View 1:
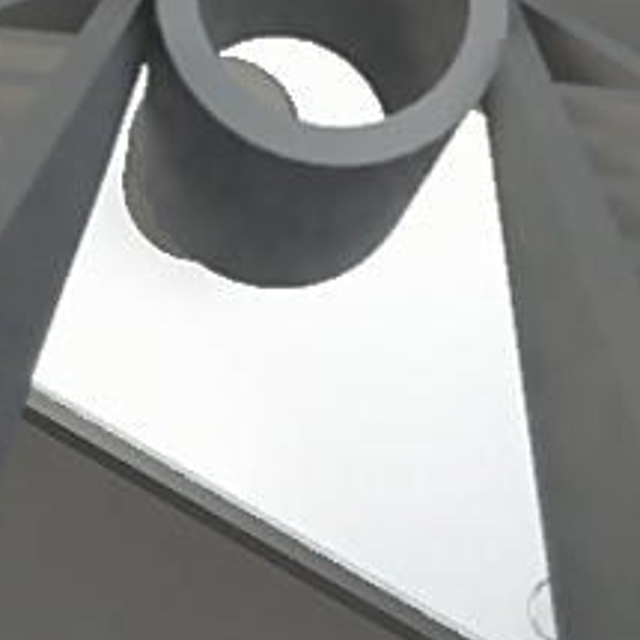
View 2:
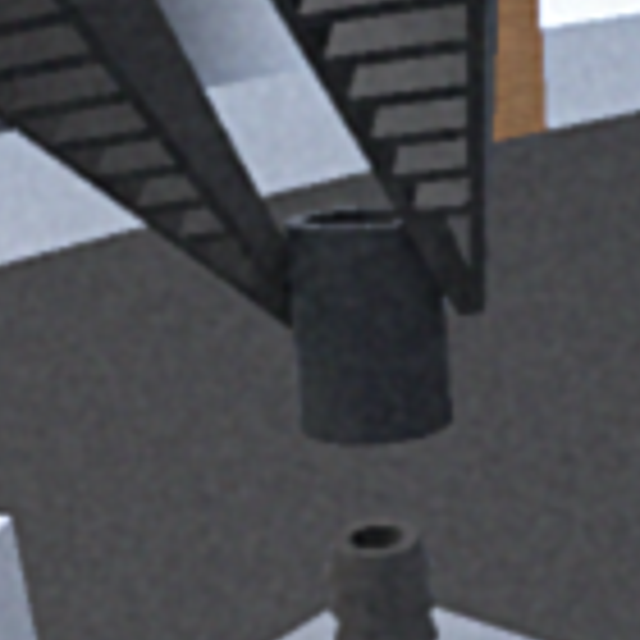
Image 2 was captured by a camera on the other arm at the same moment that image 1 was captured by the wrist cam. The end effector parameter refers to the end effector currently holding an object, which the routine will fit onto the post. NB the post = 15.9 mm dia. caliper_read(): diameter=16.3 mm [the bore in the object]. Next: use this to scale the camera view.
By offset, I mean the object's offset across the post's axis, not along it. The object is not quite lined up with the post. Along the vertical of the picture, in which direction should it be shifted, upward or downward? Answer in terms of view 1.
Upward
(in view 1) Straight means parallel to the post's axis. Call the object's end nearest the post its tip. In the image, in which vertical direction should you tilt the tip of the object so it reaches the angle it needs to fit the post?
Up
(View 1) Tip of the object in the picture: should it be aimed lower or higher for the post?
higher
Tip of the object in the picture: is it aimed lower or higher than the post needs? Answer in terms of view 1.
lower
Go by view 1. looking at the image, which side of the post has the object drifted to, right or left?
right
